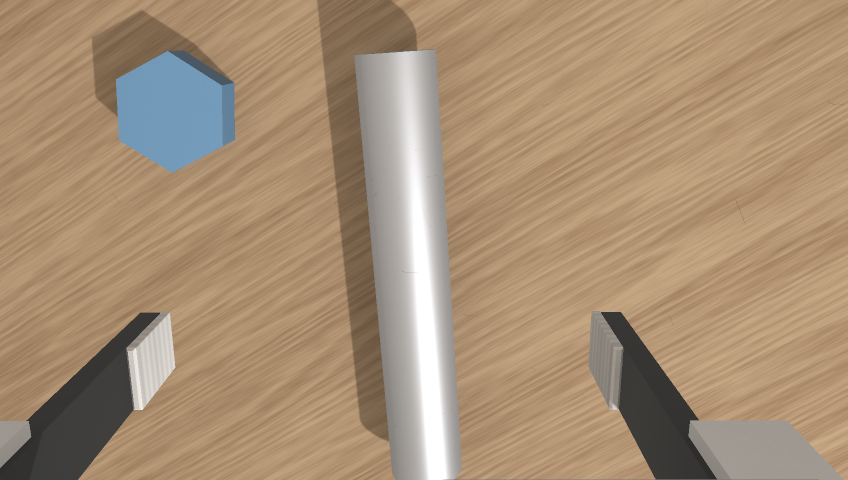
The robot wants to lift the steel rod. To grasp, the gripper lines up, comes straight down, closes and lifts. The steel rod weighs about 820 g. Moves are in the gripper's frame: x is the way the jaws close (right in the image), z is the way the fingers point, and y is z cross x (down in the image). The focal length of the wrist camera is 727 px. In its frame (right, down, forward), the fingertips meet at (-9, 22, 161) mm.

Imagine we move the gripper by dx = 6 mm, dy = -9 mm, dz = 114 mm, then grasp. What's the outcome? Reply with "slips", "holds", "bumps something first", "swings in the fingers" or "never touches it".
swings in the fingers

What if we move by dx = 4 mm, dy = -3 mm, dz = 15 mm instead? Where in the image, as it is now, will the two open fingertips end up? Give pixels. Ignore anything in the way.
(210, 302) and (593, 301)

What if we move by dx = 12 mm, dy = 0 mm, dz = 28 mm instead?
(256, 296) and (613, 296)
